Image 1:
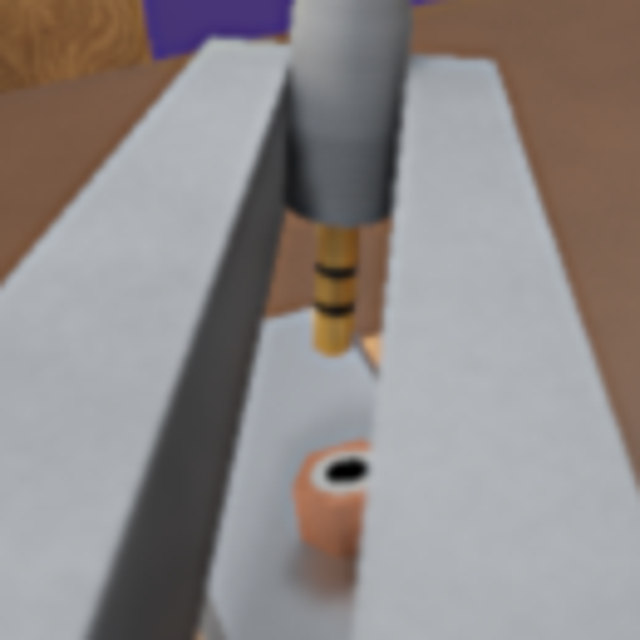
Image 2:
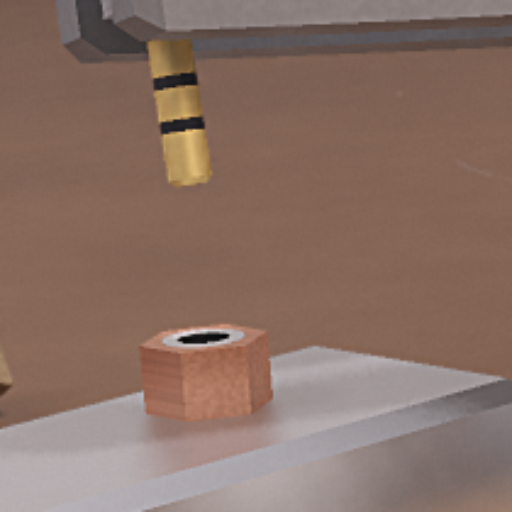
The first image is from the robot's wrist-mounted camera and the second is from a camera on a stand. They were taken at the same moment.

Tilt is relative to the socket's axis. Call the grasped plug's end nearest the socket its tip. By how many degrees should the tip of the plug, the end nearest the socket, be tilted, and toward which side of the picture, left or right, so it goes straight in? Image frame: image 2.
3.8° to the left

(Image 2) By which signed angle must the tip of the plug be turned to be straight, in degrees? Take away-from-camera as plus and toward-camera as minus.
+10.4°

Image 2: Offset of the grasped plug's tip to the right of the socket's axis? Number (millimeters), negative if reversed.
0.1

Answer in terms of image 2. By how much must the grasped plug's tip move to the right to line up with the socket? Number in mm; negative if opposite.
-0.1

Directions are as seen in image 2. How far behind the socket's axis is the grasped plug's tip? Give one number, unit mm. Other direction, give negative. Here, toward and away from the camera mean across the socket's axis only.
0.3

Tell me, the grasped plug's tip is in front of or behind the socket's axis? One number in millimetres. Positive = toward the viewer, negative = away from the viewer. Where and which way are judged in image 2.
-0.3
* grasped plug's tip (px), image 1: [331, 350]
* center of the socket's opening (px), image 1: [347, 471]
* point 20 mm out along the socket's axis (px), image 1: [316, 270]
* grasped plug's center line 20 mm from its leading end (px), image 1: [345, 134]
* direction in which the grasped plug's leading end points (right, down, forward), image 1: [-0.08, 0.92, 0.39]
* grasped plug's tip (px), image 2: [191, 184]
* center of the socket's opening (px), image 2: [203, 338]
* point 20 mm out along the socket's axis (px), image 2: [181, 90]
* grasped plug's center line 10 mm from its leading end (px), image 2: [171, 59]
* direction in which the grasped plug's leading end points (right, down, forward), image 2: [0.15, 0.99, 0.00]
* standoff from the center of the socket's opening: 12.4 mm
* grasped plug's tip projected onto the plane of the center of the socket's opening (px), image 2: [204, 337]
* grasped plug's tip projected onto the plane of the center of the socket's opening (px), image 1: [350, 472]

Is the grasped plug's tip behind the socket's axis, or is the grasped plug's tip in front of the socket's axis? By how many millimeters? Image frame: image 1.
0.2 mm in front
